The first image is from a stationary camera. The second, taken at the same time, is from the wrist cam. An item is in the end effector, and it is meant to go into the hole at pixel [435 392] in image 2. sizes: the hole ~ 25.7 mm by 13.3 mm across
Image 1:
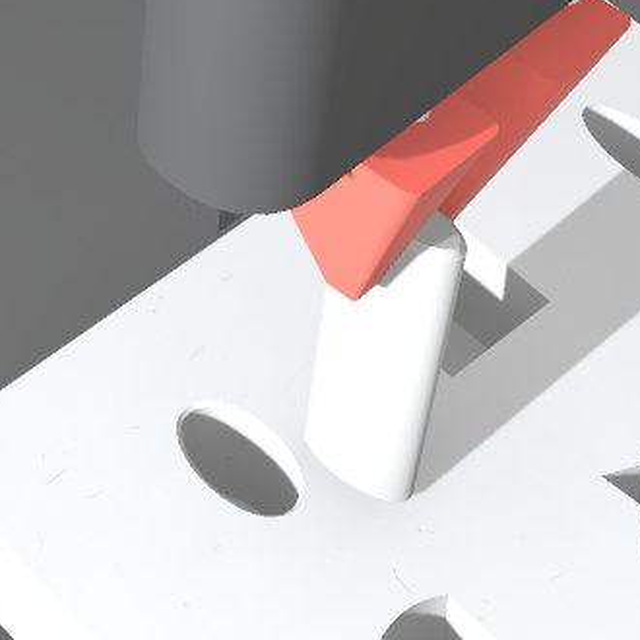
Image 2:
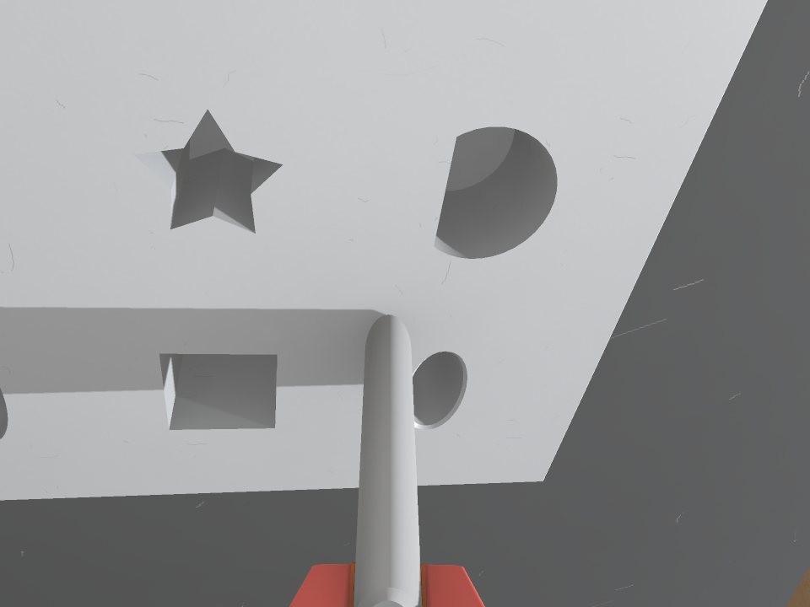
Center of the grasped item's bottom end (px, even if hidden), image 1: [357, 463]
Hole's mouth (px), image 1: [239, 457]
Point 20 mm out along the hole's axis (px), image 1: [236, 390]
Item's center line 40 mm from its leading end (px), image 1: [387, 305]
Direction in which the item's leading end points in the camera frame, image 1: [-0.10, 0.70, 0.71]
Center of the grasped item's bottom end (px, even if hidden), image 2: [388, 350]
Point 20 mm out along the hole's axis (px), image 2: [452, 460]
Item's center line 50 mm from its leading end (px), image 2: [387, 562]
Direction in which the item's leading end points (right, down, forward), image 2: [-0.01, -0.62, 0.79]
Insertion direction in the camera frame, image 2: [-0.14, -0.63, 0.77]
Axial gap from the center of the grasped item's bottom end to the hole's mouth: 0.7 mm
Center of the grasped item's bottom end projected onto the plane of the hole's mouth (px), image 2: [387, 348]
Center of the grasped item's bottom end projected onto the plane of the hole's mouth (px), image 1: [357, 465]

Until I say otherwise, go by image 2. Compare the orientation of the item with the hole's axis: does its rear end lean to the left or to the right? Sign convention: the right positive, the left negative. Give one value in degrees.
-7

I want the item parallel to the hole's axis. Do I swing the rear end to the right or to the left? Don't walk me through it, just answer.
Right

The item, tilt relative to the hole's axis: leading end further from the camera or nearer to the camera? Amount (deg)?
Further, 2°

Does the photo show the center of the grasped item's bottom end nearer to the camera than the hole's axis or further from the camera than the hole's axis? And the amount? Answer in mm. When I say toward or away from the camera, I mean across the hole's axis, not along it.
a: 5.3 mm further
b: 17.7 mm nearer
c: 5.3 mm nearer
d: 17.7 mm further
b

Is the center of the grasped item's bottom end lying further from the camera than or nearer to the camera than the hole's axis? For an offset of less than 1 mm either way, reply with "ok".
Nearer

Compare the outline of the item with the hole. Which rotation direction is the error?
Counterclockwise

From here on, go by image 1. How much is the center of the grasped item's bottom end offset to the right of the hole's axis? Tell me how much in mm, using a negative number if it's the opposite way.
19.6

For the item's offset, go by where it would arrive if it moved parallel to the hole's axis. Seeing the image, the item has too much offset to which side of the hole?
The right
